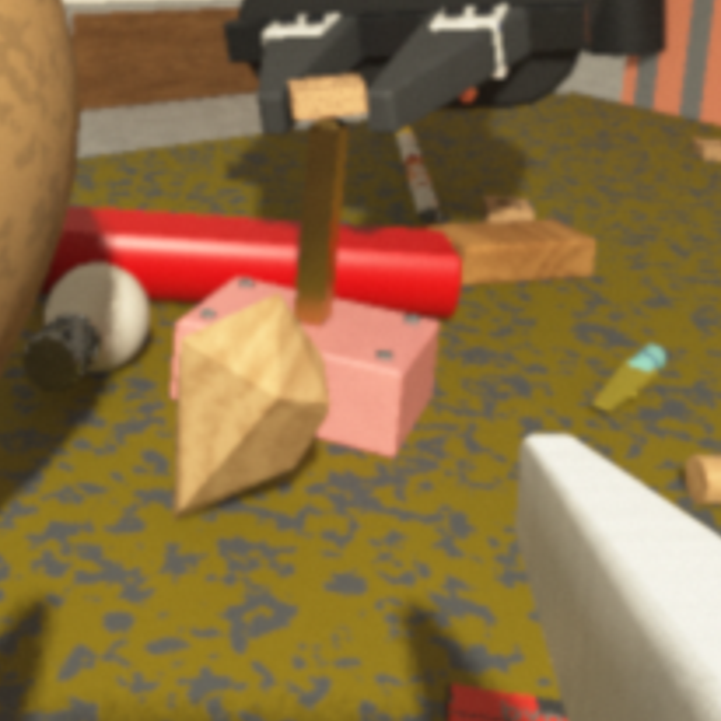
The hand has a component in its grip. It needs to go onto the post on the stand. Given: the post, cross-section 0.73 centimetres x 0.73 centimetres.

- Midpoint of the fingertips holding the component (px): (324, 114)

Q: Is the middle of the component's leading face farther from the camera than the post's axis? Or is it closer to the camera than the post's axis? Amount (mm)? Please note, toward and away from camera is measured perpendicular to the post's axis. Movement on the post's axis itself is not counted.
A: Hard to tell from this view: probably between 13.0 mm closer and 3.0 mm farther. A closer look or another angle would help.

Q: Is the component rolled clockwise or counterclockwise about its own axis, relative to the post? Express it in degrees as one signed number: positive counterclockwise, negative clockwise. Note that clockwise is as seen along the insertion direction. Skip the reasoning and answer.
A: 22
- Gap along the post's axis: 2.0 mm
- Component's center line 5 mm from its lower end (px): (326, 88)
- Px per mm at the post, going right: 4.3
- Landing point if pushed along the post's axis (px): (327, 118)
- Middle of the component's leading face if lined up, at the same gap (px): (330, 109)

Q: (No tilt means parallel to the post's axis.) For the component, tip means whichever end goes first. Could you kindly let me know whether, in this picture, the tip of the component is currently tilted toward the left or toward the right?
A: The tip is tilted toward the right.

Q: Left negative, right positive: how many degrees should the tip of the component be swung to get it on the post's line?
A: -10°
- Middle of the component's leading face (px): (328, 110)
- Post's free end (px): (329, 117)

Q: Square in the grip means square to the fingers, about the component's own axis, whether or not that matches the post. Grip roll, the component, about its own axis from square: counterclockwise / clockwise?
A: Counterclockwise
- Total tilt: 10°
